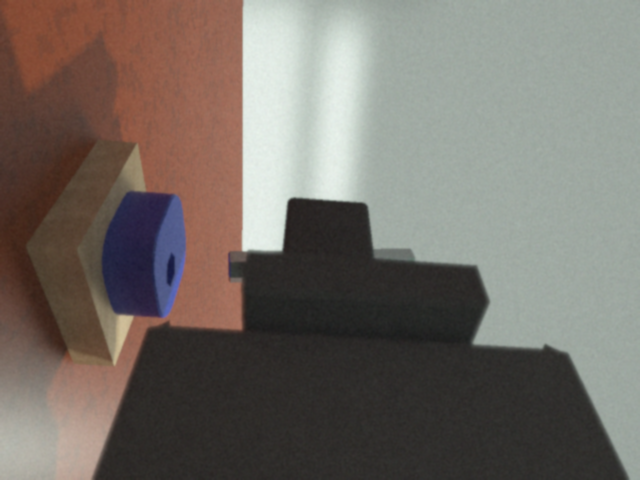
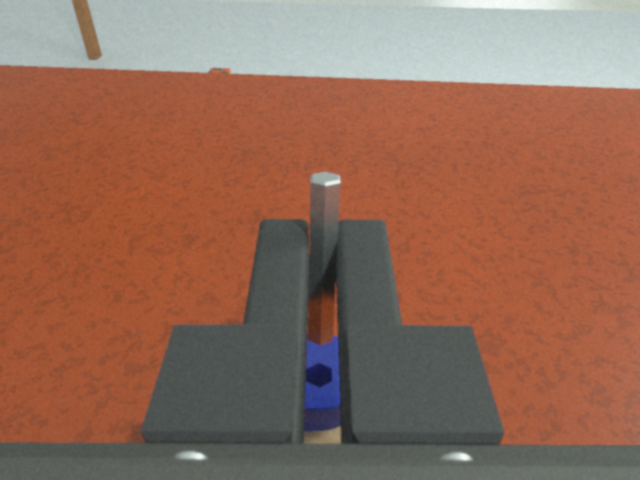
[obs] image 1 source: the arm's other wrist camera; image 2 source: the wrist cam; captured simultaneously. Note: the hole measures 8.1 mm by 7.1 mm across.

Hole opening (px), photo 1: (170, 269)
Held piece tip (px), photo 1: (228, 267)
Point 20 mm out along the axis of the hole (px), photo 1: (261, 275)
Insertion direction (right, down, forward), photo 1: [-1.00, -0.07, -0.05]
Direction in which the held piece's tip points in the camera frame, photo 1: [-0.98, 0.01, -0.19]
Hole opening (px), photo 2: (319, 374)
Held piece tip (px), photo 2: (320, 337)
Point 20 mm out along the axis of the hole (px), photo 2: (318, 324)
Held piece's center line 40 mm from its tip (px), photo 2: (324, 194)
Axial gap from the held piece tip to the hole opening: 12.2 mm
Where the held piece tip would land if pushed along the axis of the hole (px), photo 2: (320, 367)
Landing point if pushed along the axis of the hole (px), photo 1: (173, 263)
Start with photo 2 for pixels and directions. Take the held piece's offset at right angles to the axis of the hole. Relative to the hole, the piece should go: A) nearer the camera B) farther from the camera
A
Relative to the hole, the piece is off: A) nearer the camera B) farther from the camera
B
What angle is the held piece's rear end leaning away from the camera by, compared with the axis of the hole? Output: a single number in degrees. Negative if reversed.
+9.4
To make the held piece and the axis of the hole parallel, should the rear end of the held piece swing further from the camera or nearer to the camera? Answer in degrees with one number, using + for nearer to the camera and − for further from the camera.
+9.4
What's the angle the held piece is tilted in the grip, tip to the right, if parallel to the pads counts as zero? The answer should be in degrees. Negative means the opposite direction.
-1.4
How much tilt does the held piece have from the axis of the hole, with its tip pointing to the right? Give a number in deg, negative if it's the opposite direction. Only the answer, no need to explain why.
-1.5
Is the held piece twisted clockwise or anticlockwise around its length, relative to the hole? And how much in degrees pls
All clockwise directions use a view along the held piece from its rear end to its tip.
Clockwise, 2.8 degrees
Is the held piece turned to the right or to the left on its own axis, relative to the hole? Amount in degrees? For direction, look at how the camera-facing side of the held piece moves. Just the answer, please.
Left, 2.8 degrees
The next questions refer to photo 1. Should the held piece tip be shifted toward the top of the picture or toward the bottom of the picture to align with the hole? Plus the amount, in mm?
Down, 1.4 mm
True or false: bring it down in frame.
True
